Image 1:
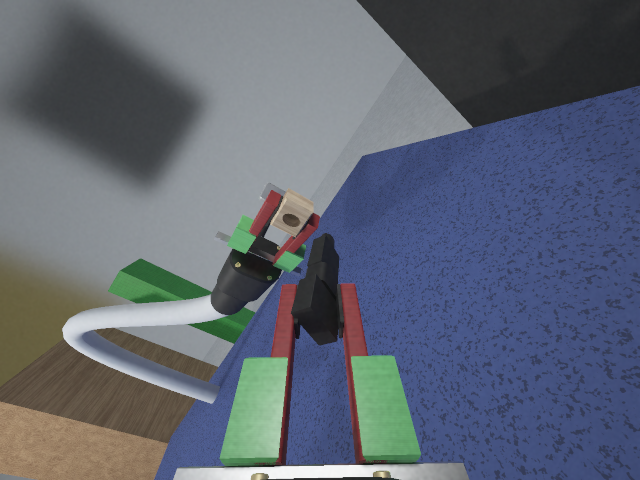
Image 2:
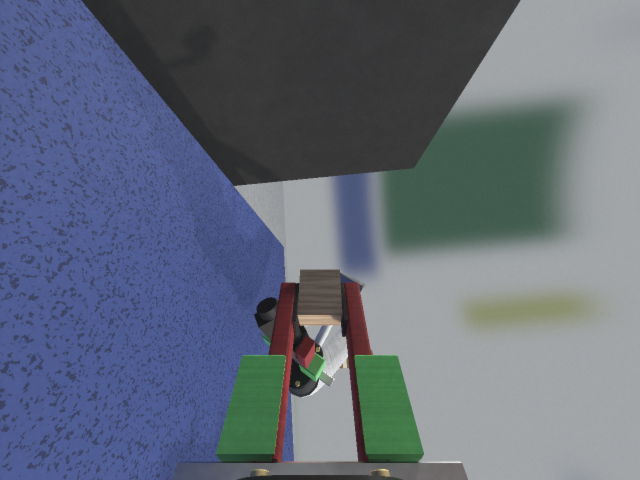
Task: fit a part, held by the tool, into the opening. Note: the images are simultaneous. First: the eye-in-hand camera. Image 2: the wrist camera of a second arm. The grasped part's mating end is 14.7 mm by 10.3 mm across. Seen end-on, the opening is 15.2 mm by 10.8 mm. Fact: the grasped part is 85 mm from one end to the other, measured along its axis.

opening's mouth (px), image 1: (291, 220)
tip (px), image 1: (328, 239)
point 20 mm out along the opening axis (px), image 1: (289, 234)
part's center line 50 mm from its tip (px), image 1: (321, 281)
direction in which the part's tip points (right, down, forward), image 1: [0.11, -0.55, 0.83]
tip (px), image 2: (266, 305)
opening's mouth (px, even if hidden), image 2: (319, 305)
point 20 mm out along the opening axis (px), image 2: (319, 315)
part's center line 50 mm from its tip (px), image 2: (285, 330)
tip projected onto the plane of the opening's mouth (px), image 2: (265, 303)
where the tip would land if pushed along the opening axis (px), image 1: (327, 238)
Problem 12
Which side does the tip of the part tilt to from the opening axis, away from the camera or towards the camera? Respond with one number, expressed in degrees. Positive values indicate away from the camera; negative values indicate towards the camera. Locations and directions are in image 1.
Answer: +1
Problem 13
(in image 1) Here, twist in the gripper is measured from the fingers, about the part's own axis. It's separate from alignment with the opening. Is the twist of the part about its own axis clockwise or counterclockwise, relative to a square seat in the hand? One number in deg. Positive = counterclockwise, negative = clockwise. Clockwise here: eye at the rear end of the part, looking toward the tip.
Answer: +29
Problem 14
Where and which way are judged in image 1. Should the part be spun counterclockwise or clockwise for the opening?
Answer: Counterclockwise
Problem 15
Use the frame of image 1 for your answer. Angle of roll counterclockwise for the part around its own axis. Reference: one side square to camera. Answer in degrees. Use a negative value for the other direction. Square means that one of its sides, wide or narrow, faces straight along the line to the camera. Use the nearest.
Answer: +35
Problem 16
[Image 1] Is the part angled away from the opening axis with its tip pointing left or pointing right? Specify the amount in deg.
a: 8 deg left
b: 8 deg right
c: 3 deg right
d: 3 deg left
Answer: b
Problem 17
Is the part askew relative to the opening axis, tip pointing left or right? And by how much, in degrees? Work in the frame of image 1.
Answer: right, 8 deg
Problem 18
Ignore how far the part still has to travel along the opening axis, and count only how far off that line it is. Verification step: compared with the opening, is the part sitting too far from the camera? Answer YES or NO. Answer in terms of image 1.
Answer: YES
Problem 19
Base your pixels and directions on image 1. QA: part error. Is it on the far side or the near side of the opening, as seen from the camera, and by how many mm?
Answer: Far side, 16.4 mm
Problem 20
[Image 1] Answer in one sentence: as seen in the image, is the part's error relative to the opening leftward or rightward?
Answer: Its error is rightward.
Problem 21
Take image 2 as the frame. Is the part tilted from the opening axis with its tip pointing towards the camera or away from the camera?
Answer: away
